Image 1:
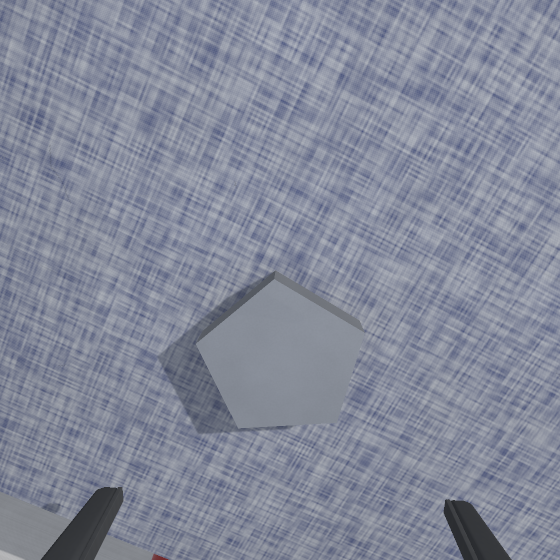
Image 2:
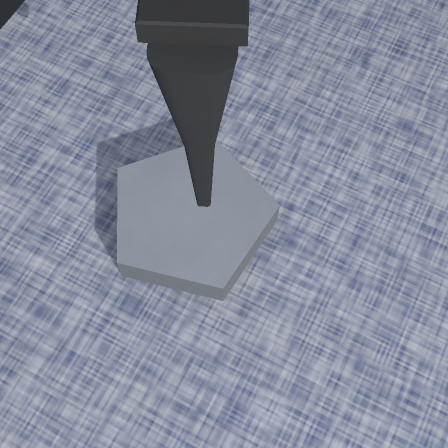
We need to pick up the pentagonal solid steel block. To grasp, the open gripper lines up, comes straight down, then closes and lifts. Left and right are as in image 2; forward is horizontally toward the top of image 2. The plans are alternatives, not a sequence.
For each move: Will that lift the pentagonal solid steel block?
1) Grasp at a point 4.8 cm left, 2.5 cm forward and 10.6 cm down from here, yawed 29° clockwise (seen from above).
No.
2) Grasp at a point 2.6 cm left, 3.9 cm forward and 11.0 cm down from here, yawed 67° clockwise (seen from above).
No.
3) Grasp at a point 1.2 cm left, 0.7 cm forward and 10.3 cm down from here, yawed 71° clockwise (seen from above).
Yes.
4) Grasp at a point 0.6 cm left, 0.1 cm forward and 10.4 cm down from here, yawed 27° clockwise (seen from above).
Yes.
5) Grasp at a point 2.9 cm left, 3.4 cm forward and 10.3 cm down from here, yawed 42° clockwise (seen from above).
No.
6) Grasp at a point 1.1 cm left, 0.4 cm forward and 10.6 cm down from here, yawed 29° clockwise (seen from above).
Yes.
